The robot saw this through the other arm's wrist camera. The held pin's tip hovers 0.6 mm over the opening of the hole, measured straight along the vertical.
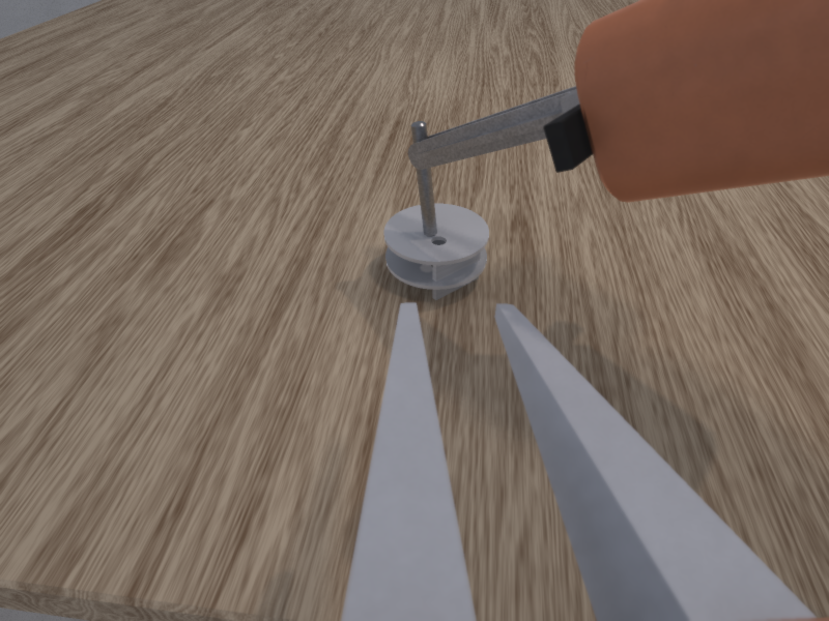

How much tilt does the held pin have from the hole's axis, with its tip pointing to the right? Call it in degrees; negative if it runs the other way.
6
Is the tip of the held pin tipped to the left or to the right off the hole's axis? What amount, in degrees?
6° right
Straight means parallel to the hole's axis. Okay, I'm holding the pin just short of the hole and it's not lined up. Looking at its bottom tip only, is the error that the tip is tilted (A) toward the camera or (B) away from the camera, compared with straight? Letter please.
A
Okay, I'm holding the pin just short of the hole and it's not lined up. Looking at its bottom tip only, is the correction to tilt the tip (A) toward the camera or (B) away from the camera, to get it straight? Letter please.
B
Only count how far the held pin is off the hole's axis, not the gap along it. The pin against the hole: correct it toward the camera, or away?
toward the camera
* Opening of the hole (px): [438, 240]
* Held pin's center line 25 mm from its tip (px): [426, 191]
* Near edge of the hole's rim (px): [438, 245]
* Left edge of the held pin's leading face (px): [425, 234]
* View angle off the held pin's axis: 64°
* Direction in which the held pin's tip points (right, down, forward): [0.11, 0.83, 0.55]
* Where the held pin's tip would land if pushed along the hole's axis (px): [430, 235]
